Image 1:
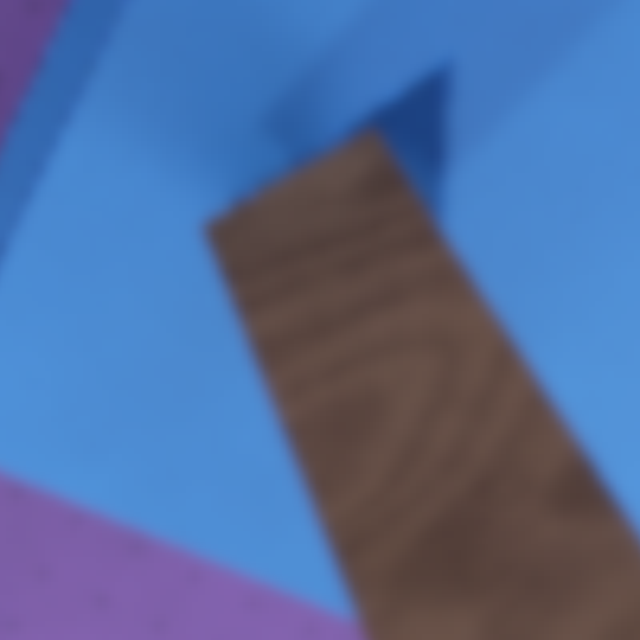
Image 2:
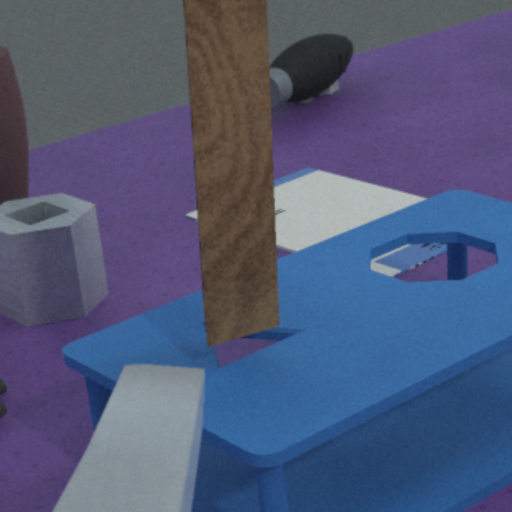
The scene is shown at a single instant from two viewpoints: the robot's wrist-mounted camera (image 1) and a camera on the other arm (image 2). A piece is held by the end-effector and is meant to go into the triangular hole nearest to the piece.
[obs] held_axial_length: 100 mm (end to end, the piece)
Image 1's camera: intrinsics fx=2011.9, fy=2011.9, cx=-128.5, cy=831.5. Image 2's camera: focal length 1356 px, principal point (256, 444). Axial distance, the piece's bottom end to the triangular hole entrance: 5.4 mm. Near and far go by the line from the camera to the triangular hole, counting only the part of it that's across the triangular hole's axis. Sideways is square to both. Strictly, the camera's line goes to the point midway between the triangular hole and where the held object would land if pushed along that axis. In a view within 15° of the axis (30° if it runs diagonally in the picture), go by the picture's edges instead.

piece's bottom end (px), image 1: (307, 222)
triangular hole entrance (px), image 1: (374, 187)
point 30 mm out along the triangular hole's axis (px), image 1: (431, 318)
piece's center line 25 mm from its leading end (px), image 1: (368, 339)
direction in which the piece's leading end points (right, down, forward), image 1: [-0.01, -0.61, 0.80]
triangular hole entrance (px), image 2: (241, 339)
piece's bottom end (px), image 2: (230, 329)
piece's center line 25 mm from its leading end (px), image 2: (223, 202)
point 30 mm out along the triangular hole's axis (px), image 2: (227, 194)
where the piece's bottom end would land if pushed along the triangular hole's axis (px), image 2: (233, 354)
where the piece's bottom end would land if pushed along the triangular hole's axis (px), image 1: (300, 201)
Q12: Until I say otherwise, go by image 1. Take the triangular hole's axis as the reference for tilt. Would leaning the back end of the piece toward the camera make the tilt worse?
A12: No
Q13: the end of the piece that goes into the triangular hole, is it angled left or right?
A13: left
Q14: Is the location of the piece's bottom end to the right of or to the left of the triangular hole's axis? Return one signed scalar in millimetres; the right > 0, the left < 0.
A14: -6.3
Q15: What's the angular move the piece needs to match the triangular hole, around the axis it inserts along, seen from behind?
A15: 6 degrees counterclockwise
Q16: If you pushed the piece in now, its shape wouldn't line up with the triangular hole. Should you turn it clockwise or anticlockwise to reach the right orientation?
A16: Turn it anticlockwise.
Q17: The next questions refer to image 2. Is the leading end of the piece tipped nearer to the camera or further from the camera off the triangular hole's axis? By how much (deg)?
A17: 3° nearer
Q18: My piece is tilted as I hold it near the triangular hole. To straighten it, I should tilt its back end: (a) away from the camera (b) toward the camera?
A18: b
